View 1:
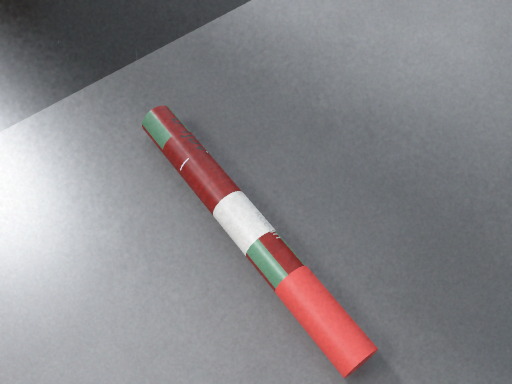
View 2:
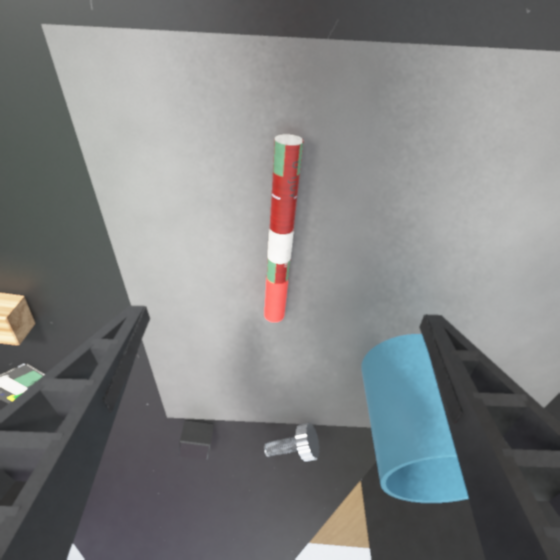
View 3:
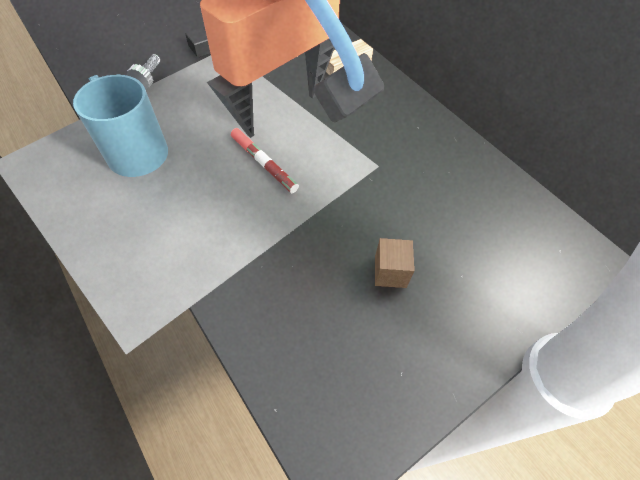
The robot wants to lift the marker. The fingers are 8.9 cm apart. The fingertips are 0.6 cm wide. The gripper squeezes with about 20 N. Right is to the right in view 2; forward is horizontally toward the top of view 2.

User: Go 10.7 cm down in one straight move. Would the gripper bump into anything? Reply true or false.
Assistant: false
